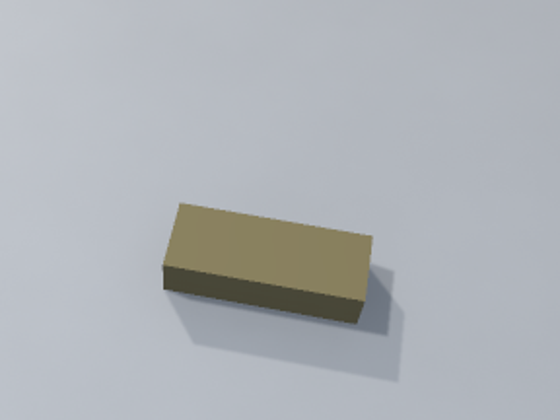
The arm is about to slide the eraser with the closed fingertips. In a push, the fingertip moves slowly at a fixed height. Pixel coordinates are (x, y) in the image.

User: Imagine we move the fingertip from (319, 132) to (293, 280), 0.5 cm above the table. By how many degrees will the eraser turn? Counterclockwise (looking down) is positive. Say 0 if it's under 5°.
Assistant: -29
